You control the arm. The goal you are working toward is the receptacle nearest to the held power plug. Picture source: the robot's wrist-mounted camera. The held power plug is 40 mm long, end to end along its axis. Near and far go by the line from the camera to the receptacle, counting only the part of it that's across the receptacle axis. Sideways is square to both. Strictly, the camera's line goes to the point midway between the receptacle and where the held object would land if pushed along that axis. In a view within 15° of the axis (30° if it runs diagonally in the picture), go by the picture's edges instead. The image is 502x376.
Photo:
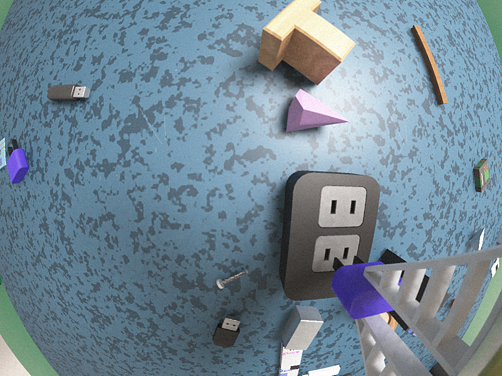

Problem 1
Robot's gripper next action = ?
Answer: It's lined up and straight, so push it straight in.
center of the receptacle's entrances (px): (336, 254)
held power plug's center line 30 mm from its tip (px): (370, 289)
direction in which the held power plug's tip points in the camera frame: [-0.03, -0.14, 0.99]
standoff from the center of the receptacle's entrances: 10.6 mm
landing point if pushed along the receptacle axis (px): (337, 253)
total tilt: 0 degrees
